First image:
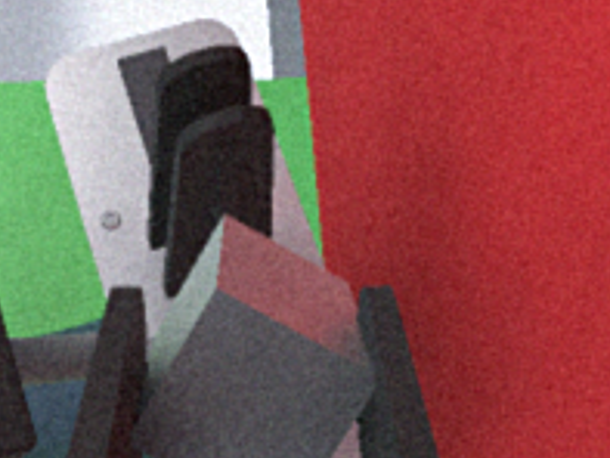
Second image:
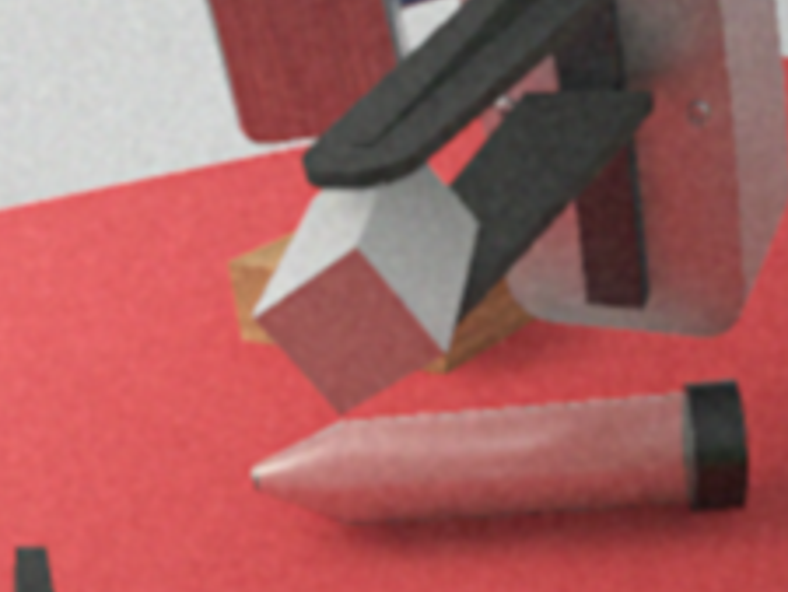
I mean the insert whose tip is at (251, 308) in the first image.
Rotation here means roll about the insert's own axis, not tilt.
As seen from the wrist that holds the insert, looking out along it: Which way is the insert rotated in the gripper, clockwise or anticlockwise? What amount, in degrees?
clockwise, 30°
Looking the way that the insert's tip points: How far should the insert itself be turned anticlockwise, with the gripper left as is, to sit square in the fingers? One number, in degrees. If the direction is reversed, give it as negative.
30
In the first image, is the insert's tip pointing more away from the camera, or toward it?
away
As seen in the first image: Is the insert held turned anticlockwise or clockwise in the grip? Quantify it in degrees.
clockwise, 30°
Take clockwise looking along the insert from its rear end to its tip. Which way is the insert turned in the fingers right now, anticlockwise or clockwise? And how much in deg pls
clockwise, 30°
